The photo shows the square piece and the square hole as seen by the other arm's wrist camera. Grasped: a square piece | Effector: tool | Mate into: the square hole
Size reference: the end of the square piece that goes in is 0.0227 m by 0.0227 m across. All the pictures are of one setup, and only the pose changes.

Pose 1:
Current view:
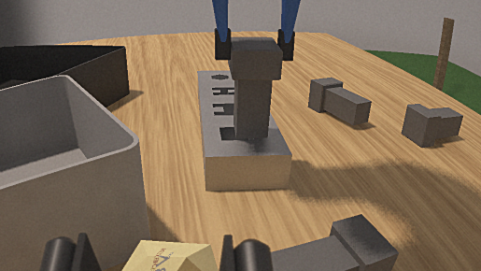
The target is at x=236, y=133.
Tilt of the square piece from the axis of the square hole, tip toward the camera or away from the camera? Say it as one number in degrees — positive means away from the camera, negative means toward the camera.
5.0
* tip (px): x=250, y=130

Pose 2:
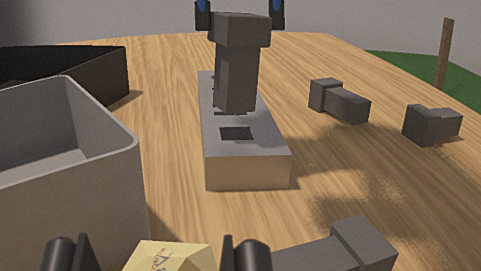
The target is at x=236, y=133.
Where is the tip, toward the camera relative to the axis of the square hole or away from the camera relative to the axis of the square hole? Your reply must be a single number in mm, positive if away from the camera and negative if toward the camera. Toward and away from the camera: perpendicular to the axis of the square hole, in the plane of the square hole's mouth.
-1.3
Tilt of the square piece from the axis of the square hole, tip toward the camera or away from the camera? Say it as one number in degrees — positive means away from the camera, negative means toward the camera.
-3.8
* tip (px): x=233, y=107

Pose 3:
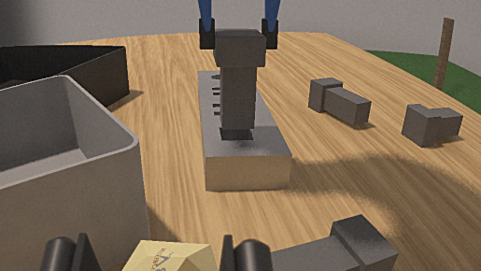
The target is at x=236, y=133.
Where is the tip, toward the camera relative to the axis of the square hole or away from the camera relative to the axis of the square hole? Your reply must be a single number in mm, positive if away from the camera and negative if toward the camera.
0.0
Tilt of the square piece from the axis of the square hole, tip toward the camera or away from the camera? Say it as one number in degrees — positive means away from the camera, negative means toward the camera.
0.0
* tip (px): x=236, y=122

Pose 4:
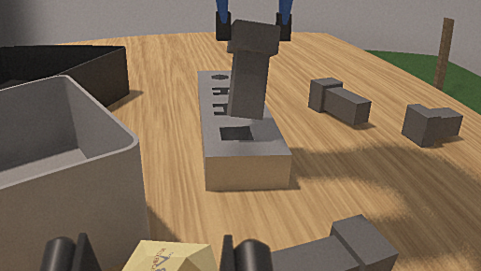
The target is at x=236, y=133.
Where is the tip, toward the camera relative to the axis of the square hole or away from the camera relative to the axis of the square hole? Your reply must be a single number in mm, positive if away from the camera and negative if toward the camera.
-2.3
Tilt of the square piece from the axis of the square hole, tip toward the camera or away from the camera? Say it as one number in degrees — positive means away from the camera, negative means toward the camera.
-19.7
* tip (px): x=244, y=117

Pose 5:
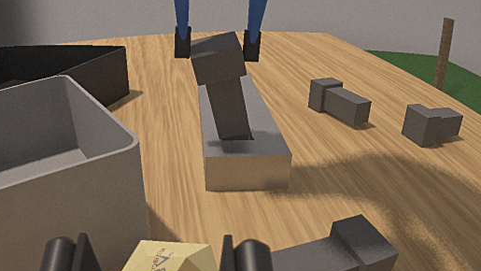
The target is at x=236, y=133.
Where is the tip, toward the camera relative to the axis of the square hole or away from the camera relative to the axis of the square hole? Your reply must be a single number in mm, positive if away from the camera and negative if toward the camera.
-1.6
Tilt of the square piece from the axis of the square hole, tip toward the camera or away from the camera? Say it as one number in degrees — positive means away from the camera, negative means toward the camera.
9.8
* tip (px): x=233, y=127

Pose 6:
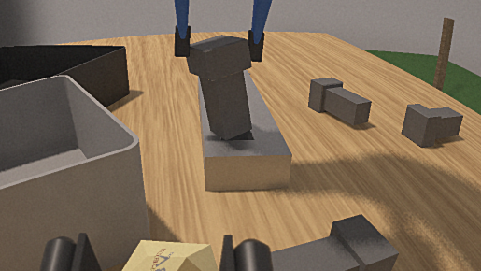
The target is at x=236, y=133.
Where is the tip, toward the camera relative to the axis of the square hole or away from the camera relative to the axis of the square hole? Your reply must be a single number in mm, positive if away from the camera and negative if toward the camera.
-0.7
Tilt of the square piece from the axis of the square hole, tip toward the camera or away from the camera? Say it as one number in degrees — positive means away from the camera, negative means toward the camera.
1.9
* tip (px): x=230, y=129

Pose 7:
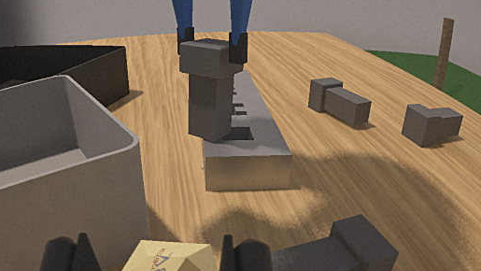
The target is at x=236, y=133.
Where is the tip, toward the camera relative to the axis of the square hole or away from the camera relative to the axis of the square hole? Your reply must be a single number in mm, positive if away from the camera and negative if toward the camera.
-2.6
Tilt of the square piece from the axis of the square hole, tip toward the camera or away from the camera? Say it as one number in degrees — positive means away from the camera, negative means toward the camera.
-2.3
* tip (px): x=209, y=132

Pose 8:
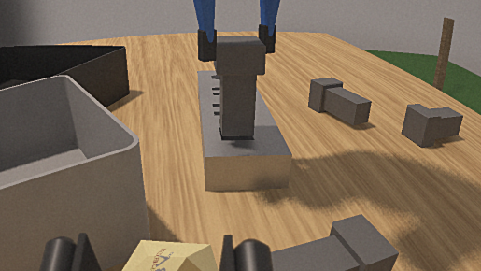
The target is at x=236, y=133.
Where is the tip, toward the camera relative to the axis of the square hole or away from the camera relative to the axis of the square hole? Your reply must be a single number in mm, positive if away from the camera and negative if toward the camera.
0.2
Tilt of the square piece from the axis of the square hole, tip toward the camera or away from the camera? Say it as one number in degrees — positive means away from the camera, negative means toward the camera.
0.0
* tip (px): x=236, y=129
